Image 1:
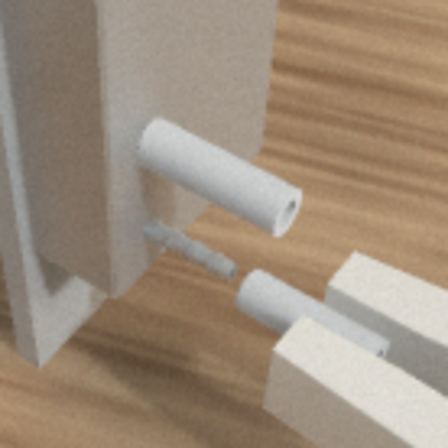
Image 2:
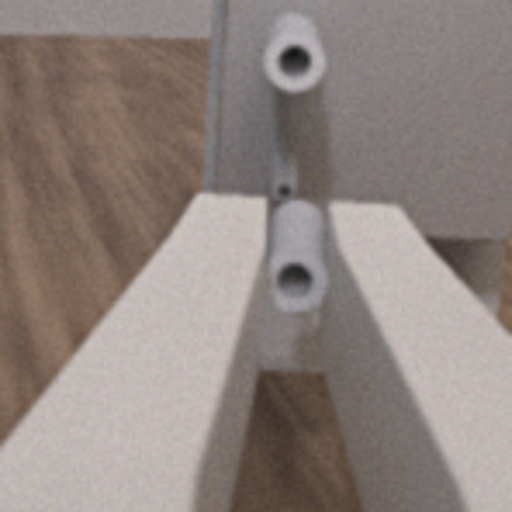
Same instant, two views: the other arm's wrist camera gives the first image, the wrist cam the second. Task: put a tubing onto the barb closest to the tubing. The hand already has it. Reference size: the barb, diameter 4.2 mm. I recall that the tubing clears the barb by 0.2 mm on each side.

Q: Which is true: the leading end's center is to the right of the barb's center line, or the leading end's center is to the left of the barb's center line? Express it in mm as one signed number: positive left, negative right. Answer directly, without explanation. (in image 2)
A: -1.9
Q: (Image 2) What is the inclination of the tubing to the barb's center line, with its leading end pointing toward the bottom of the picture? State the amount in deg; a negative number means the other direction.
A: 1.7
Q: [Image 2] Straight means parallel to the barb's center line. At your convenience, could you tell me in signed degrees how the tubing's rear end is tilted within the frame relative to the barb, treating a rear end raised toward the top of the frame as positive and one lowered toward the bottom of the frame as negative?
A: +1.7°
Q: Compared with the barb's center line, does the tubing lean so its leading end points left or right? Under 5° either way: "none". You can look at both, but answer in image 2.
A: none
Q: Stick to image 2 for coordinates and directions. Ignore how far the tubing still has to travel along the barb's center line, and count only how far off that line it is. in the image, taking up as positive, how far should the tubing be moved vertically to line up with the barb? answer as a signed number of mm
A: +5.1 mm
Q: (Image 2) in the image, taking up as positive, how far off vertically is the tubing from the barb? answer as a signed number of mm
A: -5.1 mm
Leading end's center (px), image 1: [247, 288]
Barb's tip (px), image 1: [232, 273]
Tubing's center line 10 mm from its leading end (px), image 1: [291, 313]
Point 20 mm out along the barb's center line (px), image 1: [324, 323]
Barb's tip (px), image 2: [284, 191]
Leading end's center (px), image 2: [297, 227]
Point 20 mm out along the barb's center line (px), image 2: [285, 226]
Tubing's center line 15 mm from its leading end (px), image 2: [296, 253]
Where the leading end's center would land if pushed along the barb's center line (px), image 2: [297, 223]
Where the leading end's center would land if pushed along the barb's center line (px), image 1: [238, 283]
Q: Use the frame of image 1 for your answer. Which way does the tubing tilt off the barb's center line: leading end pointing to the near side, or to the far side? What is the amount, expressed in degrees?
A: 2.2° to the far side
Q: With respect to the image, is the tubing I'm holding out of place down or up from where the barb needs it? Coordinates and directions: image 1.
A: down
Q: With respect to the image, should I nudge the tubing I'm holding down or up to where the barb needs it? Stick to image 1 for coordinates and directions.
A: up
